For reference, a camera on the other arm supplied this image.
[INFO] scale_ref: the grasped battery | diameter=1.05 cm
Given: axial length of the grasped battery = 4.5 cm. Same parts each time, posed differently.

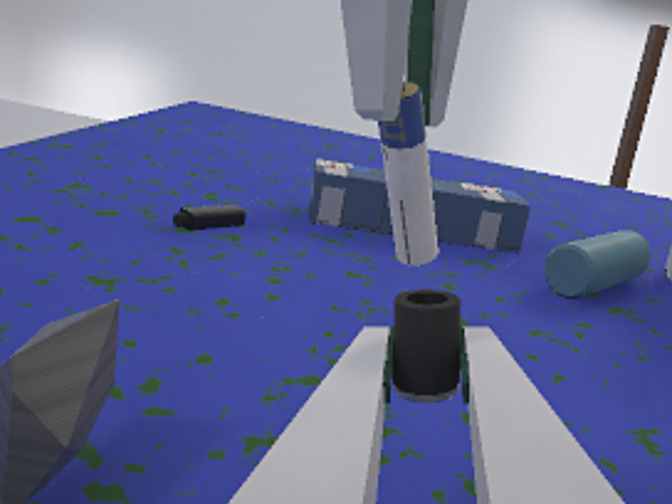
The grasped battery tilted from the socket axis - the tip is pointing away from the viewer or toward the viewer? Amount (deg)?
away, 21.2 degrees
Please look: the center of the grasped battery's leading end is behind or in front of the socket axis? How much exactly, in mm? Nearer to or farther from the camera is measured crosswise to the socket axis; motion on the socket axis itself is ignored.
in front, 4 mm
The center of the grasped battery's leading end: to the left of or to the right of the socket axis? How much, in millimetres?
left, 3 mm
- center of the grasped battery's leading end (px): [417, 254]
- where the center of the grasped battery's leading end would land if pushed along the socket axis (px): [416, 302]

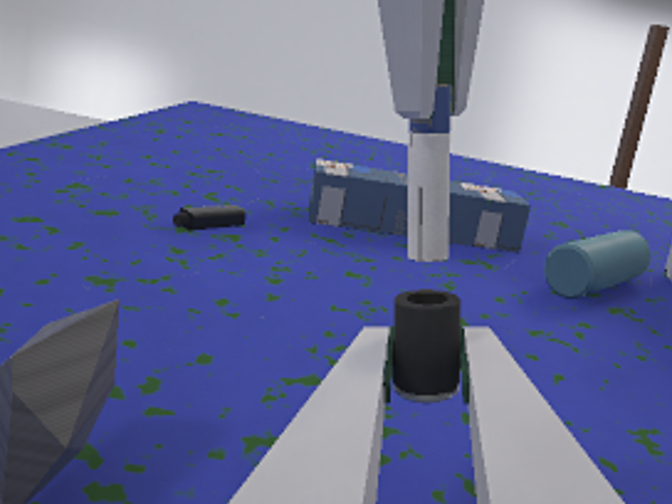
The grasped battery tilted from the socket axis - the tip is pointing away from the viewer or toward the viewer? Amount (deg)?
0.0 degrees
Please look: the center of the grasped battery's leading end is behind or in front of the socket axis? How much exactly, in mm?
0 mm
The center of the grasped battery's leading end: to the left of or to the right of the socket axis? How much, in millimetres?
0 mm
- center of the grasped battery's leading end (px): [427, 257]
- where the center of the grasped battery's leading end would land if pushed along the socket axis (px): [427, 298]

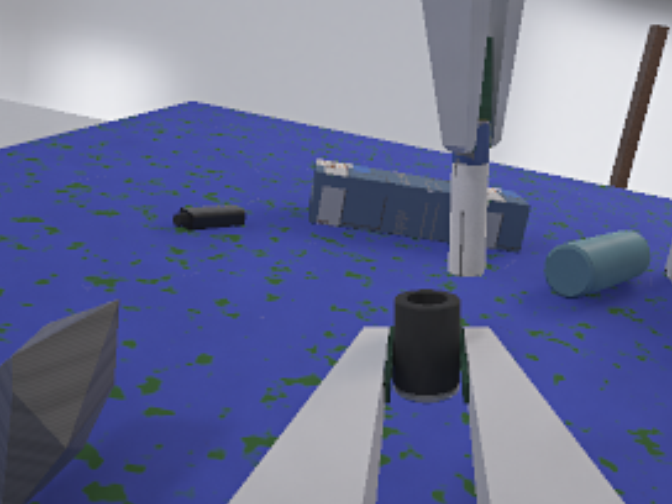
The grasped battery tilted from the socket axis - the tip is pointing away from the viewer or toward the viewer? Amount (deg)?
away, 1.5 degrees
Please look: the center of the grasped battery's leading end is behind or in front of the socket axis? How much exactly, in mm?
behind, 24 mm
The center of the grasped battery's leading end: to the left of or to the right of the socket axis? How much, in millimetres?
right, 11 mm
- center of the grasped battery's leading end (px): [466, 272]
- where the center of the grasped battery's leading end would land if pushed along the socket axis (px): [466, 275]

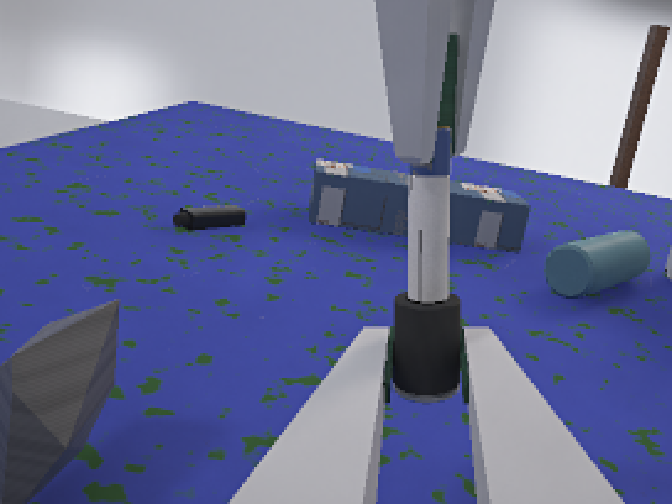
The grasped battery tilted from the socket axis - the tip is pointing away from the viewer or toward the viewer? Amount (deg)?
away, 0.2 degrees
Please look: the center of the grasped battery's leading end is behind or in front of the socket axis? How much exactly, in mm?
0 mm
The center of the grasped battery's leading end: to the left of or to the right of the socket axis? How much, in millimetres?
0 mm
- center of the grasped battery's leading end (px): [427, 297]
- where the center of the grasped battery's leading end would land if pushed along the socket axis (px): [427, 298]

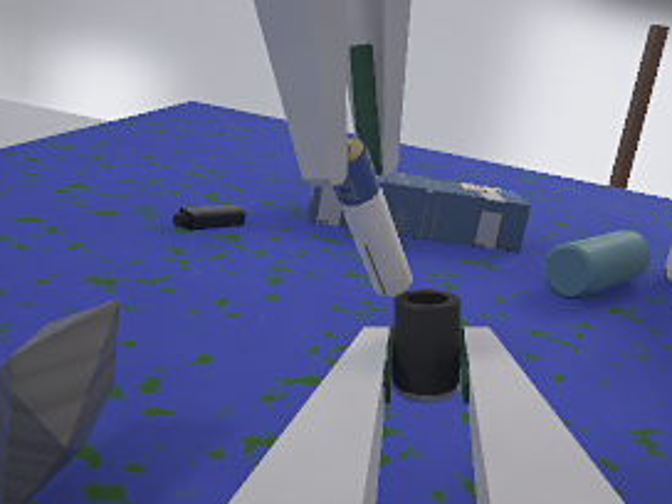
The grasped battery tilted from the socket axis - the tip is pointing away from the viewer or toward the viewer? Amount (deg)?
away, 31.0 degrees
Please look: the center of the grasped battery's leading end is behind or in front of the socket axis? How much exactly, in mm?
behind, 5 mm
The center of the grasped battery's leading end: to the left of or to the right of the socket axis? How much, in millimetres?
left, 9 mm
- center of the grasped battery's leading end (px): [393, 282]
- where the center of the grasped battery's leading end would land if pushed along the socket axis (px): [393, 292]
